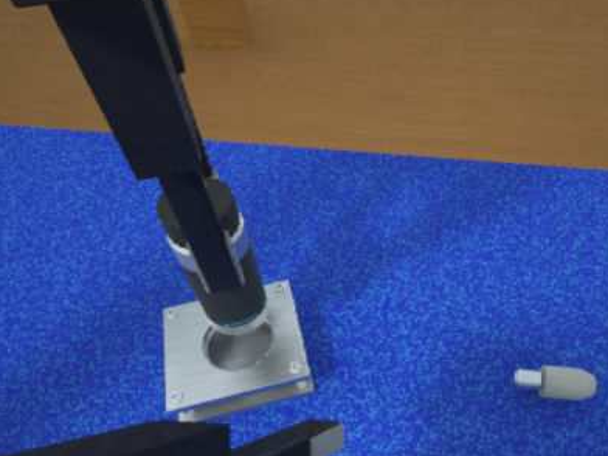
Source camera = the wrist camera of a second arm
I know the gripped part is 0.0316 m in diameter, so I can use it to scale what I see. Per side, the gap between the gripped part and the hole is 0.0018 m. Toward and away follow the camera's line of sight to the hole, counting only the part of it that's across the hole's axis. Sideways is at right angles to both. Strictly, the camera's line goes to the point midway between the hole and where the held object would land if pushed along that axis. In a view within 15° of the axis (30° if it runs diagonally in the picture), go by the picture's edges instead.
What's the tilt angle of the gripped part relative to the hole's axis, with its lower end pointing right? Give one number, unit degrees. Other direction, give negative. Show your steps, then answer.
Lower end at [239, 312]
10 mm back along its center line: [235, 300]
If it were straight, that would be at [234, 300]
The difference has a component of 0.7 px right
At about 2.01 px/mm, that's 0.7 / 2.01 = 0.3 mm
Its top leans asin(0.3 / 10) = 2° that way, so its lower end points left
Answer: -2
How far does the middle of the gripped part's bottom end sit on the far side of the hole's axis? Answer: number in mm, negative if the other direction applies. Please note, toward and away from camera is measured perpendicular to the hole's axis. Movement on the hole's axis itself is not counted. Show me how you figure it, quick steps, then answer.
Lower end at [239, 312], hole at [238, 339]
Gap along the axis ≈ 5.5 mm
Pushed straight in, it lands at [242, 318]
Its miss has a component of 17.3 px to the far side
Scale that way ≈ 1.5 px/mm
Offset = 17.3 / 1.5 = 11.5 mm
Answer: 11.5
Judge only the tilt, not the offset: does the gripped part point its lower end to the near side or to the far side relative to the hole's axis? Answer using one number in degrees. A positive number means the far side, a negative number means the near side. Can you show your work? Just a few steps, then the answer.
If it were straight, the gripped part would be seen about 40° from end-on
It's seen about 39° from end-on
Its top leans 40 - 39 = 1° to the near side, so its lower end points to the far side
Answer: 1
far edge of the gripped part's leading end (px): [230, 294]
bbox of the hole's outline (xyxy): [204, 311, 271, 368]
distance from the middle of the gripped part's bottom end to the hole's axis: 13.4 mm
